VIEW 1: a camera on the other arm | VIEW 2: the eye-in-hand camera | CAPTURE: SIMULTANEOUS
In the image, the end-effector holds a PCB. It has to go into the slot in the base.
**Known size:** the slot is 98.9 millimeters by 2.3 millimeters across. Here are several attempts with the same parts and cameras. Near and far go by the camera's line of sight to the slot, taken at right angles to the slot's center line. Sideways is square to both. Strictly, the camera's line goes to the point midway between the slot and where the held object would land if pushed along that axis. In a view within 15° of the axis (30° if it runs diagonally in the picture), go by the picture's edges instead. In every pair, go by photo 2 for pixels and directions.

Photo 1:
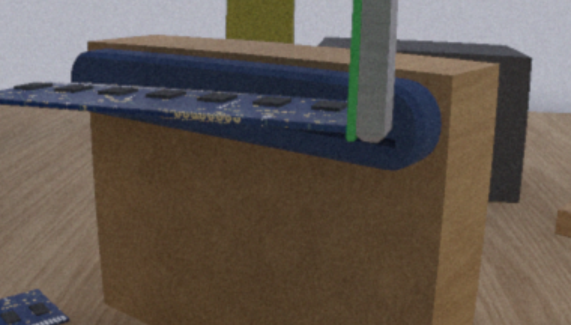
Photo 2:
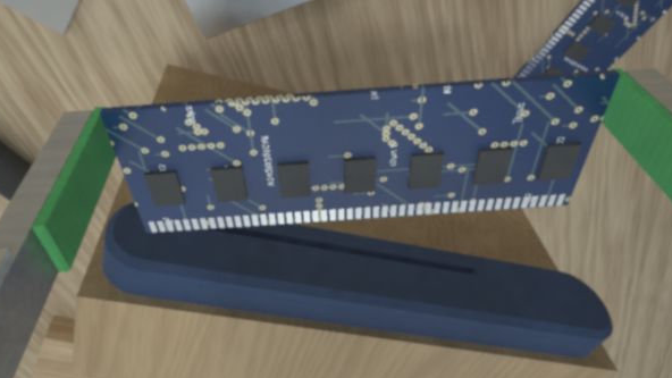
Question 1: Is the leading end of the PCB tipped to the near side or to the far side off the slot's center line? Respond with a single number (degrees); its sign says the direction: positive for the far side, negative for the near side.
+11
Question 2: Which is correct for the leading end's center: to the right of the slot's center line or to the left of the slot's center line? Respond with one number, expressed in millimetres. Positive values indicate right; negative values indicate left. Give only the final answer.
+4.7
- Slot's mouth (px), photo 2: (319, 245)
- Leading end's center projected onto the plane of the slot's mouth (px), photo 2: (322, 278)
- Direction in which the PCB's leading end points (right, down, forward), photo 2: [0.07, 0.80, 0.60]

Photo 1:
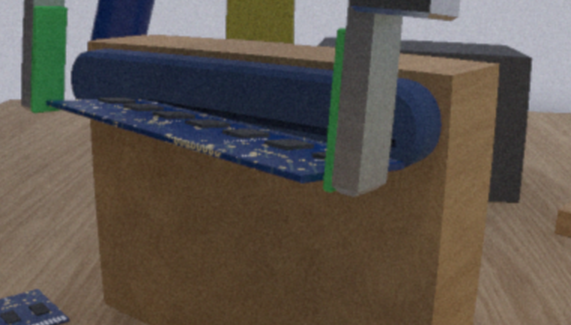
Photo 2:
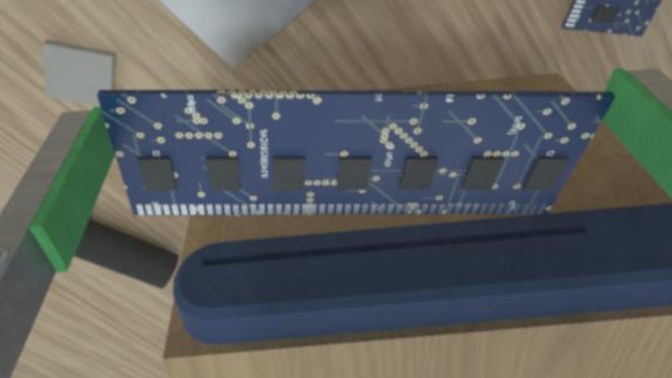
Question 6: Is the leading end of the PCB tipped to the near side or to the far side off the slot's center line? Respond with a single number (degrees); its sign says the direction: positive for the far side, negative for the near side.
+6
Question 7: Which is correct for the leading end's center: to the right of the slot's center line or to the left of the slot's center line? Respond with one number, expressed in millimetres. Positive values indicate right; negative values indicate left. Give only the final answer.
-12.6
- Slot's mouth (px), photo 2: (393, 245)
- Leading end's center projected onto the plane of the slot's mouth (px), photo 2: (343, 255)
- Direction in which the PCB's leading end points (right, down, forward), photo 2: [-0.02, 0.77, 0.64]

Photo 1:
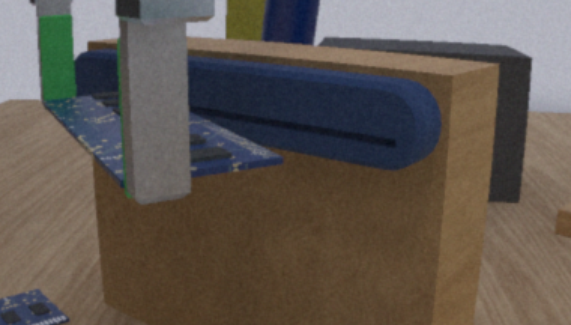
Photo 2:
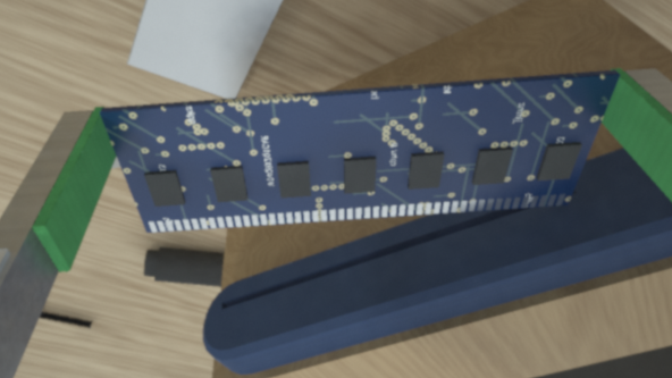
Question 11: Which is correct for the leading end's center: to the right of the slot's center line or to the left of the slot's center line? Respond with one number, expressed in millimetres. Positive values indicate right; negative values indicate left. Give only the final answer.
+0.1
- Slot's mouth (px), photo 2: (379, 253)
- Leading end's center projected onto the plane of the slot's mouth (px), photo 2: (386, 262)
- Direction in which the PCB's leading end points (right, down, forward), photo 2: [0.07, 0.80, 0.60]
